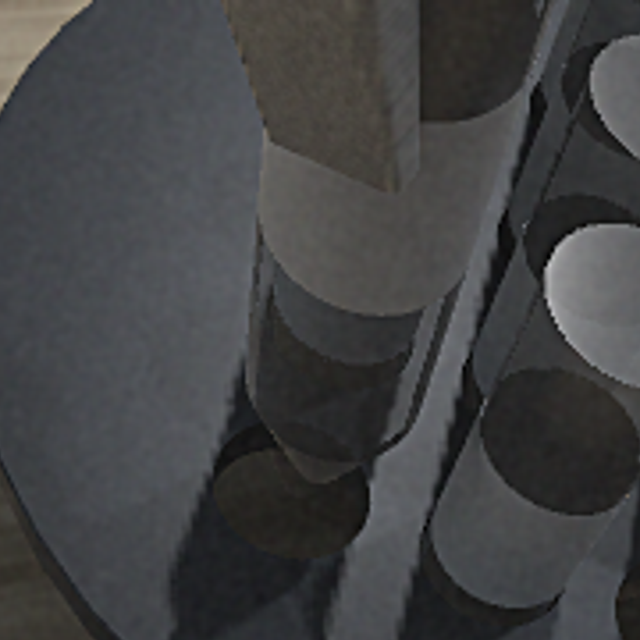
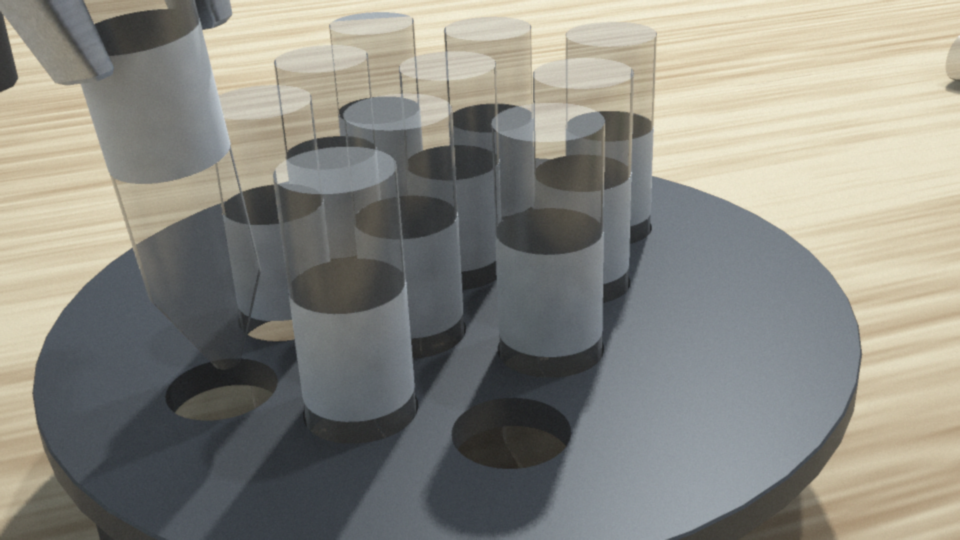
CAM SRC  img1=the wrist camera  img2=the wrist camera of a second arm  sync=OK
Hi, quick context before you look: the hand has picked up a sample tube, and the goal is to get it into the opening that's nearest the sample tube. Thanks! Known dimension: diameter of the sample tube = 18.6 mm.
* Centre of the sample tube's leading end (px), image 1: (317, 466)
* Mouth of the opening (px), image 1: (292, 488)
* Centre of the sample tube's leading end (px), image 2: (227, 361)
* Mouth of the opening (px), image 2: (222, 388)
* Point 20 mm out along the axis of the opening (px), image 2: (204, 288)
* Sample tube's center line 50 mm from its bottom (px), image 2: (152, 93)
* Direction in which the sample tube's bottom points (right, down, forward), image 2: [0.10, 0.84, 0.53]
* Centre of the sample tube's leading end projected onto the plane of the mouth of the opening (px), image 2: (232, 390)
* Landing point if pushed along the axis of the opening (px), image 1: (309, 496)
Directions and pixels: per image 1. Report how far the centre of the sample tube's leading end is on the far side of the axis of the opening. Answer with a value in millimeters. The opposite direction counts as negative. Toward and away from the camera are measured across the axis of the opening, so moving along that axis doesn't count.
-0.3
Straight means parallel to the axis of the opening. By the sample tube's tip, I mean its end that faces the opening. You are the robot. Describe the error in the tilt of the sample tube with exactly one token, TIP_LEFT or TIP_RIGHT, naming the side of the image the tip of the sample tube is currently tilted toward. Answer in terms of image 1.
TIP_RIGHT
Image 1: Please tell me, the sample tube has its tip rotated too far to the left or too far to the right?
Too far to the right.
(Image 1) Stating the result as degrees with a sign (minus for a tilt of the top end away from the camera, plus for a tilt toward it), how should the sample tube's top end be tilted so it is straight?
-6°
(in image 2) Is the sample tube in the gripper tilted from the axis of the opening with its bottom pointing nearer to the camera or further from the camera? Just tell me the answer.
Further
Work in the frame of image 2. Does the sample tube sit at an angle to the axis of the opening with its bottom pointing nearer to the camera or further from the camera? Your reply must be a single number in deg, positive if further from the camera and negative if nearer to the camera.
3
